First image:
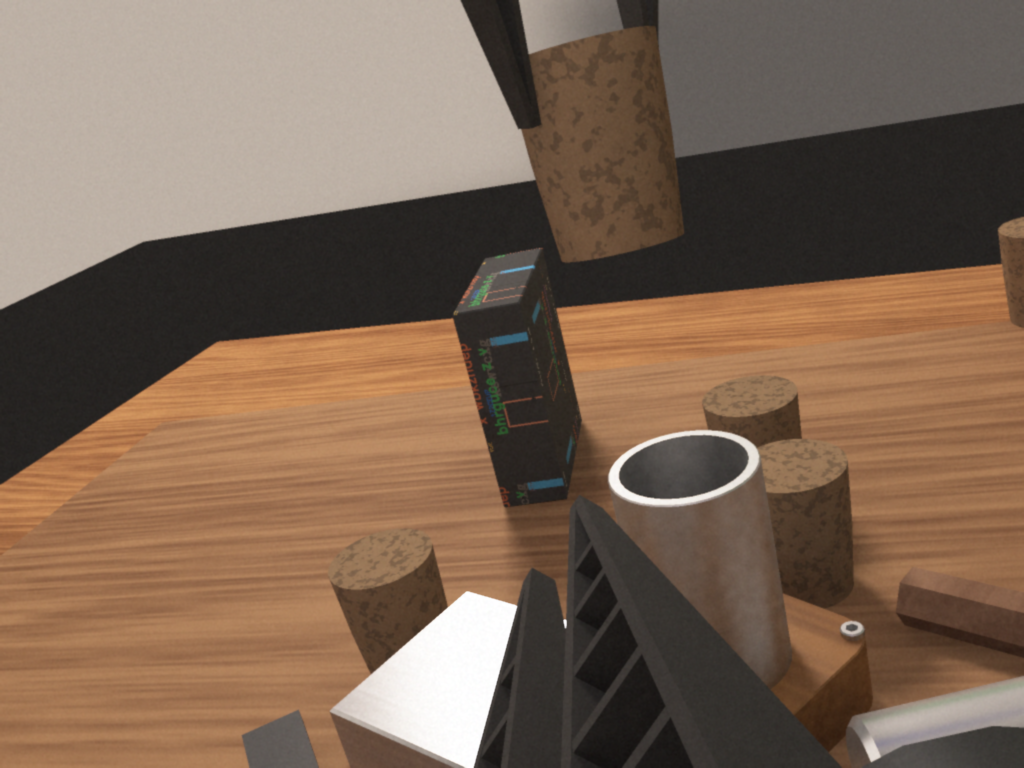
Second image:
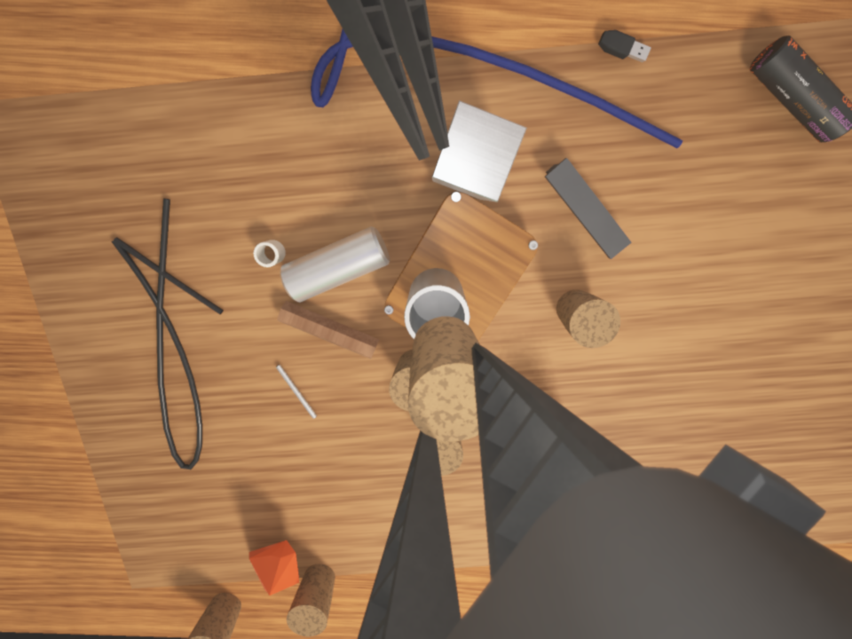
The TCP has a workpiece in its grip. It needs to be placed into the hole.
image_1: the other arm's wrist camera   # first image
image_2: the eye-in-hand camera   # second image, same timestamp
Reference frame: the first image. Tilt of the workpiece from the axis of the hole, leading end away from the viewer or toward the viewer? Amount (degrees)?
10° toward
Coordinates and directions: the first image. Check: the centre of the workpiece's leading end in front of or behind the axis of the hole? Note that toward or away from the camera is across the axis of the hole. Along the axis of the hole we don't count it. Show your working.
The first image: leading end at [622, 246], hole at [682, 465]
The second image: leading end at [444, 344], hole at [437, 317]
Let g be the gap along the axis, d the offset away from the first image's camera, and s the offset to the right in the first image
s ≈ -4.0 mm
In the first image it looks 51.6 mm out along the axis: 0.88 g + 0.47 d = 51.6
In the second image it looks 12.5 mm out along the axis: 0.27 g + 0.93 d + 0.24 s = 12.5
Solving: g = 60.2 mm, d = -3.0 mm
Answer: In front
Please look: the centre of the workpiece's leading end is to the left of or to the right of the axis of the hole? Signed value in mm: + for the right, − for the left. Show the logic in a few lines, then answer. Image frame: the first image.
Leading end at [622, 246], hole at [682, 465]
Gap along the axis ≈ 60.1 mm
Pushed straight in, it lands at [668, 474]
Its miss has a component of 16.1 px to the left
Scale that way ≈ 4.0 px/mm
Offset = 16.1 / 4.0 = 4.0 mm
Answer: -4.0
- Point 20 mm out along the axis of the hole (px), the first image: [669, 394]
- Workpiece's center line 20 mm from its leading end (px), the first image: [603, 160]
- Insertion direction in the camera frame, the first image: [0.23, 0.90, 0.36]
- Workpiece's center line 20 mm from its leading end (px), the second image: [448, 367]
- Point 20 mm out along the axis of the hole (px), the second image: [437, 327]
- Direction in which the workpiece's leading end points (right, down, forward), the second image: [-0.06, -0.42, 0.91]
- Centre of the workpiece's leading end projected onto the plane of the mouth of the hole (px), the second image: [442, 310]
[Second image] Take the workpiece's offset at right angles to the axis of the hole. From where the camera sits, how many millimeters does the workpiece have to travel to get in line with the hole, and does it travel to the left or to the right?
3.2 mm, to the left
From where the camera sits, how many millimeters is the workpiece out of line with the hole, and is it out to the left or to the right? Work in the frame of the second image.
3.2 mm, to the right
